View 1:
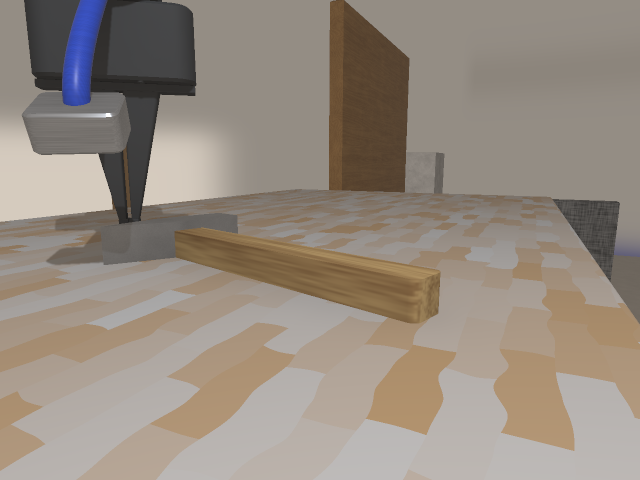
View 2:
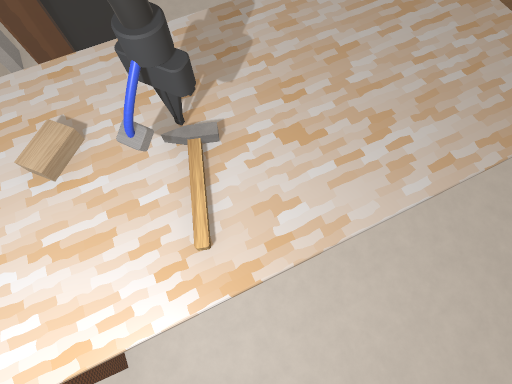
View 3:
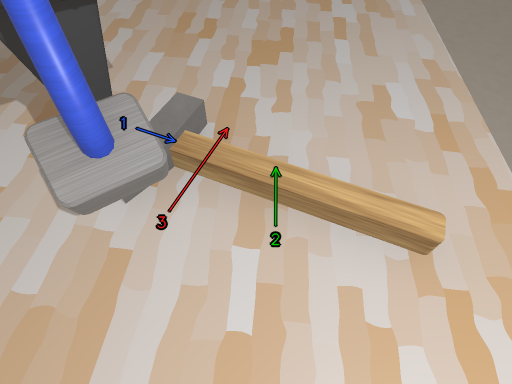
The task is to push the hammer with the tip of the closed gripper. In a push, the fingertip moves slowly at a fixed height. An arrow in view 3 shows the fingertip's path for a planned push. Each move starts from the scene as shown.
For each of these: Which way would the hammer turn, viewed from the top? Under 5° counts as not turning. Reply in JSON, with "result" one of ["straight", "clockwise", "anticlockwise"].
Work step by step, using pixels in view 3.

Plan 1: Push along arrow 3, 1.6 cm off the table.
Center of mass: [180, 143]
Path: [169, 210] to [227, 128]
Looking along the push, its line passes 2.9 cm right of the center of mass.
Pushing on the right turns it counterclockwise.
Answer: {"result": "anticlockwise"}

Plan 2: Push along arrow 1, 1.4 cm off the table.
Center of mass: [180, 143]
Path: [136, 128] to [174, 140]
The line of the push goes through the center of mass.
That leaves almost no lever to turn it.
Answer: {"result": "straight"}
